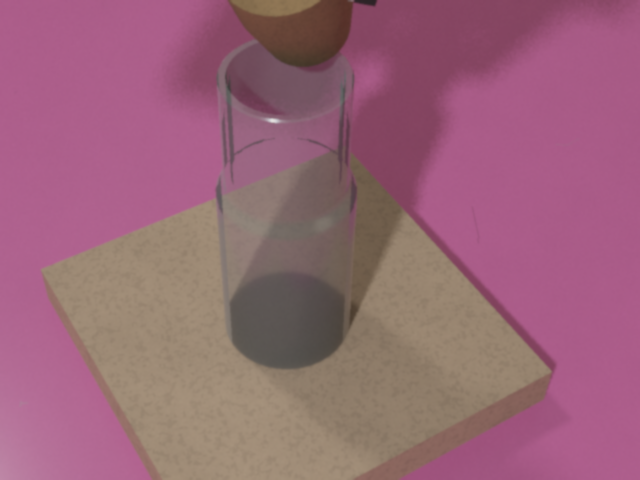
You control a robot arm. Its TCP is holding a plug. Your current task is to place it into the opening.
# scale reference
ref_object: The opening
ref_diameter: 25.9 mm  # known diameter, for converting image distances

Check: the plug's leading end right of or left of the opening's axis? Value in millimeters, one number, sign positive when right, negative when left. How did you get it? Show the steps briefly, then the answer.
Leading end at [306, 26], opening at [285, 75]
Gap along the axis ≈ 4.6 mm
Pushed straight in, it lands at [306, 43]
Its miss has a component of 20.4 px right
Scale that way ≈ 4.59 px/mm
Offset = 20.4 / 4.59 = 4.4 mm
Answer: 4.4

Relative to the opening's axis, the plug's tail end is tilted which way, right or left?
Left

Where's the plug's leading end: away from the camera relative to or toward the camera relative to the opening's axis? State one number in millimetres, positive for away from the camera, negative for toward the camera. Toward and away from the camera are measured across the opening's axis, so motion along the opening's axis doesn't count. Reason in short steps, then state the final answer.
Leading end at [306, 26], opening at [285, 75]
Gap along the axis ≈ 4.6 mm
Pushed straight in, it lands at [306, 43]
Its miss has a component of 32.5 px away from the camera
Scale that way ≈ 2.87 px/mm
Offset = 32.5 / 2.87 = 11.3 mm
Answer: 11.3

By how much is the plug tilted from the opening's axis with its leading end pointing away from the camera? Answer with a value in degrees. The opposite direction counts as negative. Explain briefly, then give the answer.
If it were straight, the plug would be seen about 54° from end-on
It's seen about 30° from end-on
Its tail end leans 54 - 30 = 24° toward the camera, so its leading end points away from the camera
Answer: 24
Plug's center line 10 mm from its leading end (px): [297, 3]
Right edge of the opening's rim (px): [345, 75]
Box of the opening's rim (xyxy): [225, 38, 345, 115]
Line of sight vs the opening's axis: 51°
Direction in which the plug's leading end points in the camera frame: [0.16, 0.30, 0.94]
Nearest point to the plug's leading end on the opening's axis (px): [285, 58]
